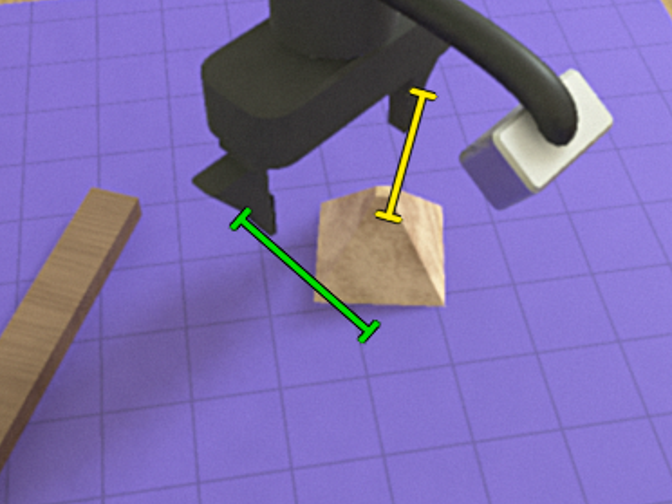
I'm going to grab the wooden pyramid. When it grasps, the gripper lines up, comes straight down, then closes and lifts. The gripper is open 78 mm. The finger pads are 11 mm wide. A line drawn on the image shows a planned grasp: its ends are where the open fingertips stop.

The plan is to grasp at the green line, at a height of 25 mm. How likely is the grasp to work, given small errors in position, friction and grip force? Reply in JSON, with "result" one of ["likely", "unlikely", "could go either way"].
{"result": "unlikely"}
